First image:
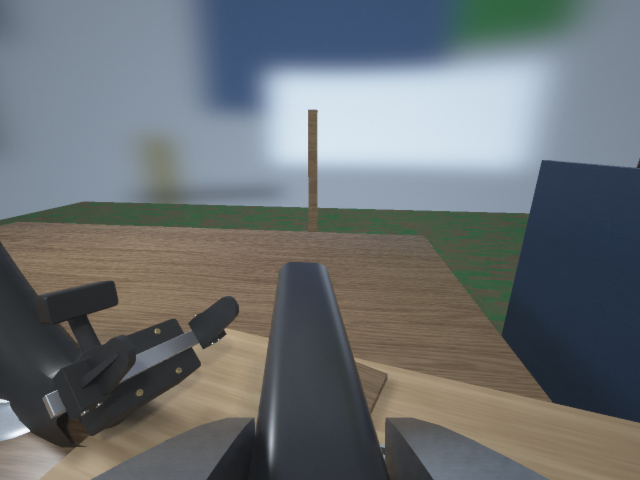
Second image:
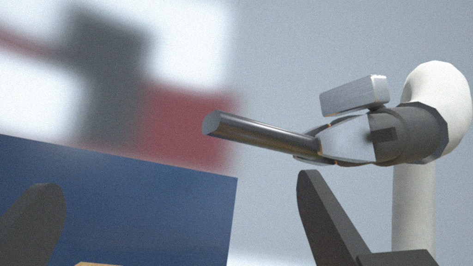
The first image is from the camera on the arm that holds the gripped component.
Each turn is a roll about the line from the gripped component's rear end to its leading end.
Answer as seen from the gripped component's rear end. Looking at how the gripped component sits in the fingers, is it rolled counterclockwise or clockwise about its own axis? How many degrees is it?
Clockwise, 4.6 deg

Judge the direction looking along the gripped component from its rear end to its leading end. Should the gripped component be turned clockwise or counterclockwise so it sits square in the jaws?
Counterclockwise

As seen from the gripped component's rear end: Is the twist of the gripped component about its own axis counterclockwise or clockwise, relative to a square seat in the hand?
Clockwise
